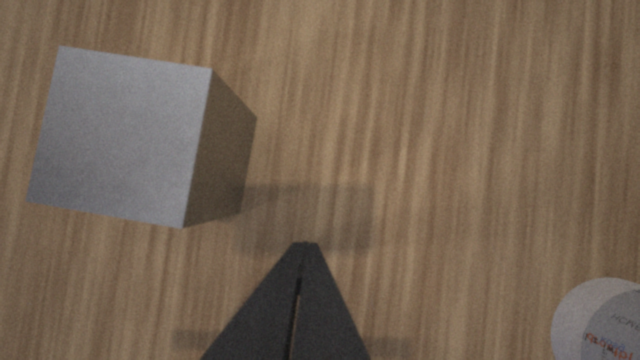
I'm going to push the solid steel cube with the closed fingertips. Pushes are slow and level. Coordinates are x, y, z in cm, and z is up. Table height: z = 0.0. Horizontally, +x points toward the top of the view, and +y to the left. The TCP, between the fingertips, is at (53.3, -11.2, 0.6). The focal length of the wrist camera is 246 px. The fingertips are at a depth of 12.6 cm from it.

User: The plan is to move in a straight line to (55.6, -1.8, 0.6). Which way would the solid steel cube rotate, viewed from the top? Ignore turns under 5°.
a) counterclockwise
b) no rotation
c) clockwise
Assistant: b
